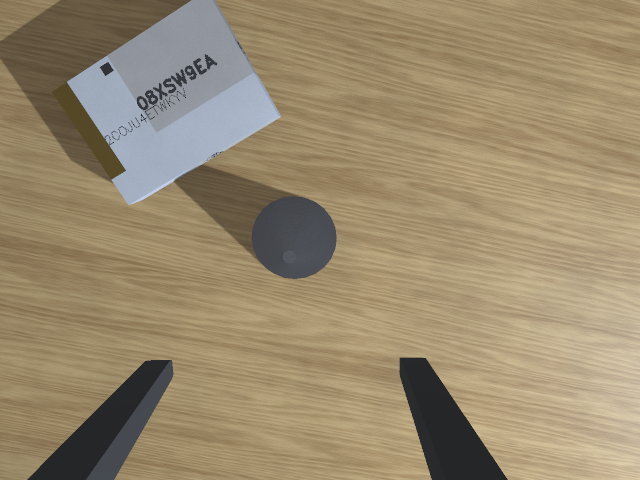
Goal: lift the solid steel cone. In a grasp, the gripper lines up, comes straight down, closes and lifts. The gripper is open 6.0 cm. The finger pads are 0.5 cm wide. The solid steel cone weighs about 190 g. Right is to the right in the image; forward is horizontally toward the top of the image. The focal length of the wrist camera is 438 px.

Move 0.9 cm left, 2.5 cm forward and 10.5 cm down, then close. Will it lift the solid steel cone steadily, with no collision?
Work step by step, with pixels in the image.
Open fingertips: [221, 208] and [346, 206]
Their height above the table: 2.5 cm
Way in: clear.
Between the pads: nothing. They close 0.9 cm to the side of it.
Answer: No.
